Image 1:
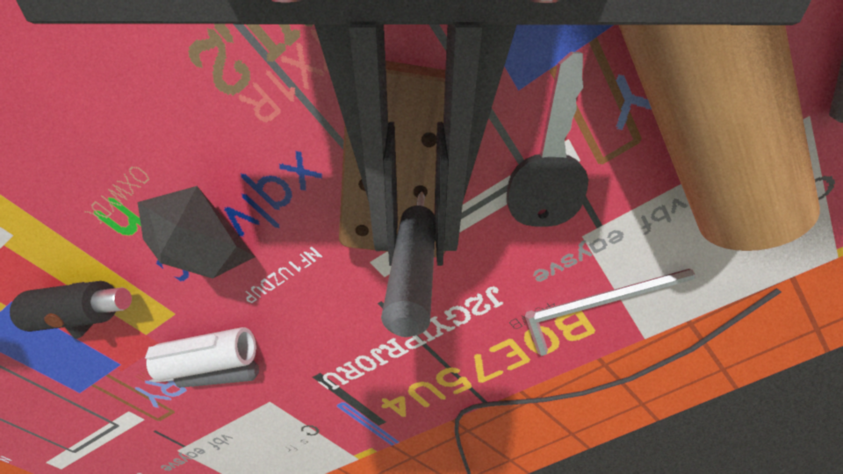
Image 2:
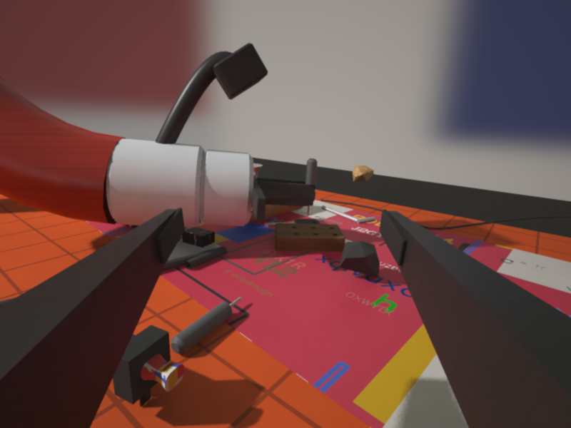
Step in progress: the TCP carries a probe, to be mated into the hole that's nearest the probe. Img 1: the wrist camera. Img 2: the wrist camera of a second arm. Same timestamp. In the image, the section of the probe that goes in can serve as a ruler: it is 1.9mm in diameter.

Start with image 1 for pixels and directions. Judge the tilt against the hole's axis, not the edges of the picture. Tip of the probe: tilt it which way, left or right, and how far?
4° to the left
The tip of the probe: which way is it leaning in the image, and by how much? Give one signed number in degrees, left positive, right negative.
-4°
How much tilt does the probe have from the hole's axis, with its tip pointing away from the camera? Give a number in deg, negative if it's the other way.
0
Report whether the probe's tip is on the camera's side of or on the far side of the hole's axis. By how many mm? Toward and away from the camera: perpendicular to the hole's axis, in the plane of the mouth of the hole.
camera's side, 5.3 mm
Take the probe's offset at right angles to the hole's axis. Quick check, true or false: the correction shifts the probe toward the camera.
False
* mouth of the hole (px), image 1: [420, 191]
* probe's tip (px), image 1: [422, 192]
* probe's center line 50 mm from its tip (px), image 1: [406, 317]
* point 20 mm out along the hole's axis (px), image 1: [421, 225]
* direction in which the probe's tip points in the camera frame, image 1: [0.07, -0.55, 0.83]
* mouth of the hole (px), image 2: [313, 227]
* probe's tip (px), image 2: [307, 216]
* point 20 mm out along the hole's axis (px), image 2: [314, 206]
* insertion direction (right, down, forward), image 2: [-0.04, 0.96, 0.26]
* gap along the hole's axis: 10.7 mm
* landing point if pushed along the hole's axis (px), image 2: [307, 227]
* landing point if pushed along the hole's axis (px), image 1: [421, 176]
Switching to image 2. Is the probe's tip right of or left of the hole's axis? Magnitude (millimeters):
left, 5.2 mm
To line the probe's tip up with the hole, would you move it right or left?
right
